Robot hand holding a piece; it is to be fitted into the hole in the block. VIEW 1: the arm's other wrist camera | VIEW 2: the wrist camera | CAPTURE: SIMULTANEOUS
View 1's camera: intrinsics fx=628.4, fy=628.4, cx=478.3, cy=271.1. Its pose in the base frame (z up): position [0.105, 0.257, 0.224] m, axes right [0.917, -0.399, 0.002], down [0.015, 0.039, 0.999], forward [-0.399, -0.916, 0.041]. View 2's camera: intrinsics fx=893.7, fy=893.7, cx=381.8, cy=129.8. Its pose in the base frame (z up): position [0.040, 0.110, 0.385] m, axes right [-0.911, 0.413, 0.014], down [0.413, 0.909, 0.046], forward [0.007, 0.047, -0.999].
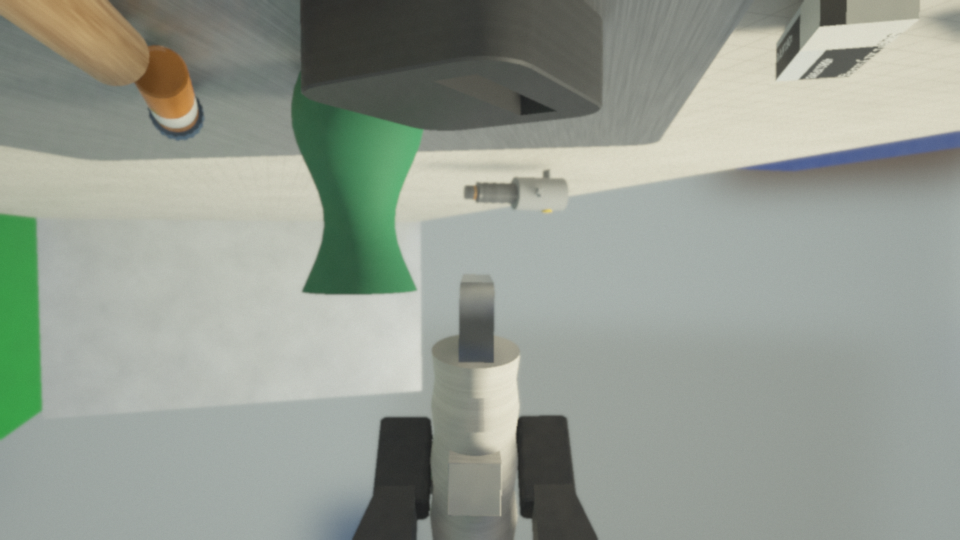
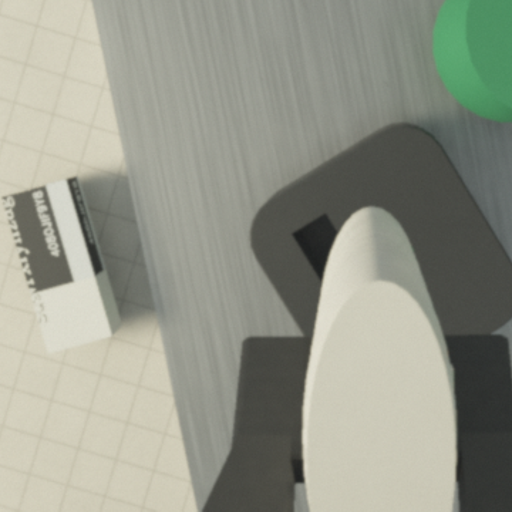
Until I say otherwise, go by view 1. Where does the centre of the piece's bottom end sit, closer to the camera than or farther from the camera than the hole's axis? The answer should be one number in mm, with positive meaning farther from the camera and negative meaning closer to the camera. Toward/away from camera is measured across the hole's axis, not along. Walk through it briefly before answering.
View 1: tip at (476, 277), hole at (501, 97)
View 2: tip at (371, 312), hole at (348, 288)
Let g be the gap along the axis, d the offset away from view 1's camera, and s the offset to the right in view 1
s ≈ -4.9 mm
In view 1 it looks 33.8 mm out along the axis: 0.97 g + 0.23 d = 33.8
In view 2 it looks 3.7 mm out along the axis: 0.22 g - 0.97 d + 0.14 s = 3.7
Solving: g = 34.1 mm, d = 3.2 mm
Answer: 3.2
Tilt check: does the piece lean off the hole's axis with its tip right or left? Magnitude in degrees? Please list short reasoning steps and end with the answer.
Tip at (476, 277)
50 mm back along its center line: (473, 529)
If it were straight, that would be at (477, 529)
The difference has a component of 4.0 px left
At about 5.04 px/mm, that's 4.0 / 5.04 = 0.8 mm
Its rear end leans asin(0.8 / 50) = 1° that way, so its tip points right
Answer: 1° right
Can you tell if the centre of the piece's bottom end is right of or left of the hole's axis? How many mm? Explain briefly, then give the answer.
Tip at (476, 277), hole at (501, 97)
Gap along the axis ≈ 33.9 mm
Pushed straight in, it lands at (476, 101)
Its miss has a component of 25.5 px left
Scale that way ≈ 5.26 px/mm
Offset = 25.5 / 5.26 = 4.8 mm
Answer: 4.8 mm left
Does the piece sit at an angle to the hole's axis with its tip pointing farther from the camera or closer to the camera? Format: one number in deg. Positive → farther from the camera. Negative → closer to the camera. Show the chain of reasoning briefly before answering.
If it were straight, the piece would be seen about 93° from end-on
It's seen about 93° from end-on
Its rear end leans 93 - 93 = 0°
Answer: 0
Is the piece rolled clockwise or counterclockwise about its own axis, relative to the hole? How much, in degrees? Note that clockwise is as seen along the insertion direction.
31° clockwise
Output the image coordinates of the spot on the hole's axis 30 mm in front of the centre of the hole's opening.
(501, 257)
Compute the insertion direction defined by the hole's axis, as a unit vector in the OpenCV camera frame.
[0.00, -1.00, -0.04]
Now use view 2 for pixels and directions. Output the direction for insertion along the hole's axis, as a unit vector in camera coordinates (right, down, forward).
[-0.01, -0.05, 1.00]
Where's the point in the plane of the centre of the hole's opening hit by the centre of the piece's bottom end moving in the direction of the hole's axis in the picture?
(371, 272)
